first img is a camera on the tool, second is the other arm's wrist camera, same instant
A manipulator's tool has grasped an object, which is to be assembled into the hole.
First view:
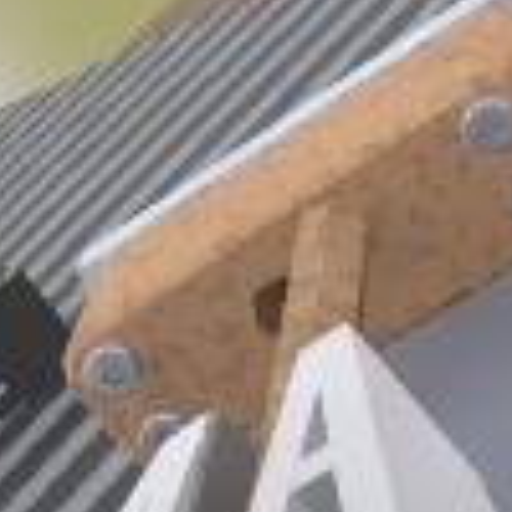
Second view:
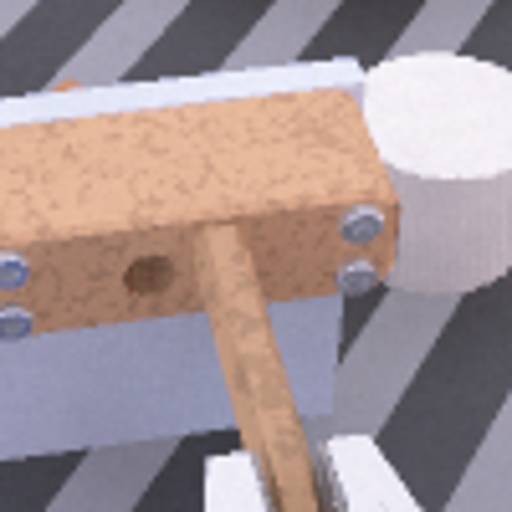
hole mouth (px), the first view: [289, 311]
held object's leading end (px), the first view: [335, 232]
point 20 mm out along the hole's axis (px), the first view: [269, 412]
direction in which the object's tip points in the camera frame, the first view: [0.03, -0.41, 0.91]
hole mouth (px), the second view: [149, 276]
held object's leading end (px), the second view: [218, 244]
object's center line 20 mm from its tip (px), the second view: [252, 366]
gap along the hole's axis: 0.3 mm
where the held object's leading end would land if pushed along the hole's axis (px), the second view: [217, 243]
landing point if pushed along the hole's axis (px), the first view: [336, 231]
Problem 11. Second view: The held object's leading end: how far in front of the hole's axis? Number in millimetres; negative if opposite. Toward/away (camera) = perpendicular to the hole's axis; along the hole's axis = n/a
2.2
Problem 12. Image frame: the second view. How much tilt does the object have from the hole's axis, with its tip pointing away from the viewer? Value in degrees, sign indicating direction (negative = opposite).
-1
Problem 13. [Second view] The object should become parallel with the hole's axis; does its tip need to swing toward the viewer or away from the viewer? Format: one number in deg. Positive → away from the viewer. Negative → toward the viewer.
1
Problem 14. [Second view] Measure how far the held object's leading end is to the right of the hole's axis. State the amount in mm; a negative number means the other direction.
9.0
